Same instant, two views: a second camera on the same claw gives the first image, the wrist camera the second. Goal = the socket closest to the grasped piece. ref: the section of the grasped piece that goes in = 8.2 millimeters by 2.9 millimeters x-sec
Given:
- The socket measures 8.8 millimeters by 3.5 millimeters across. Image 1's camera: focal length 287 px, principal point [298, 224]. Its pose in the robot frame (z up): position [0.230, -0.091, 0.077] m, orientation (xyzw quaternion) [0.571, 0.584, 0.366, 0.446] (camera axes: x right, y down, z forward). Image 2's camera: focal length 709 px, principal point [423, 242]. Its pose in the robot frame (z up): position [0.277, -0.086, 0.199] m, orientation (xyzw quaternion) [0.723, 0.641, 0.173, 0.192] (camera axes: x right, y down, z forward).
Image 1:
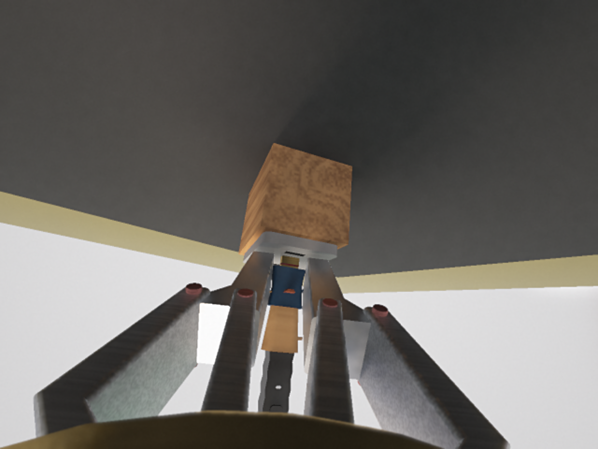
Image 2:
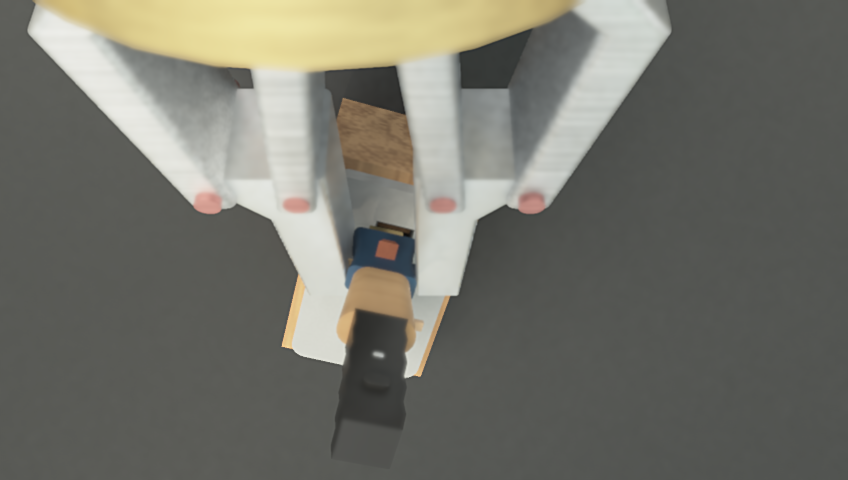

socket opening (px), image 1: [294, 253]
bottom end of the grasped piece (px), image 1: [290, 257]
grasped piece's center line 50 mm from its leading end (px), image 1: [276, 378]
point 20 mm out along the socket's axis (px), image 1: [289, 297]
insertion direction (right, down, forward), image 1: [0.10, -0.94, 0.33]
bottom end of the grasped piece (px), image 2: [385, 233]
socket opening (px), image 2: [393, 232]
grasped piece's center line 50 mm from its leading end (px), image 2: [373, 367]
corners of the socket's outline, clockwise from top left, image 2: [377, 222], [412, 231], [408, 243], [374, 234]
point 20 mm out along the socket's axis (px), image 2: [390, 276]
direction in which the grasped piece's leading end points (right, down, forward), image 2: [0.00, -0.50, 0.87]
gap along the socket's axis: 2.1 mm
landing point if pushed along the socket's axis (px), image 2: [385, 229]
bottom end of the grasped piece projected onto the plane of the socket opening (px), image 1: [290, 252]
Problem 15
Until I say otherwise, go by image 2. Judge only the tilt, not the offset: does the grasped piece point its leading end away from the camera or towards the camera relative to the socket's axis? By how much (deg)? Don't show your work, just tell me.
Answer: 0°
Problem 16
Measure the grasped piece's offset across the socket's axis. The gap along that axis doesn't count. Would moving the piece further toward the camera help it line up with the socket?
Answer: No
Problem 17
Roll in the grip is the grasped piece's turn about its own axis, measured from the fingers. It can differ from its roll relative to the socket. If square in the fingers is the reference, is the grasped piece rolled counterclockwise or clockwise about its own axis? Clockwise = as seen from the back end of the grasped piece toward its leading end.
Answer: clockwise
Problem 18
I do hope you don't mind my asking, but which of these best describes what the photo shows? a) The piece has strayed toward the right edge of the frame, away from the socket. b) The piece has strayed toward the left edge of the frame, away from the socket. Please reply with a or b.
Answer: b
